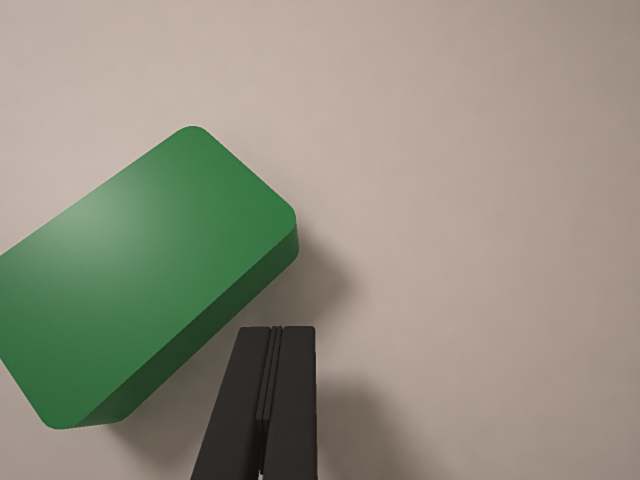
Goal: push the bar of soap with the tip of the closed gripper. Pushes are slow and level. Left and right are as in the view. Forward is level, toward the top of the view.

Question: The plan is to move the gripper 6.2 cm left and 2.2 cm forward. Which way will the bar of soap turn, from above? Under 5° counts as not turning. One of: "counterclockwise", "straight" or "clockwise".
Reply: clockwise

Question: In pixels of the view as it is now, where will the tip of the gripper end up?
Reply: [75, 271]

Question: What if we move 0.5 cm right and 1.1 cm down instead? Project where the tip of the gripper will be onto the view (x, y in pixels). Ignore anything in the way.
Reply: [297, 352]
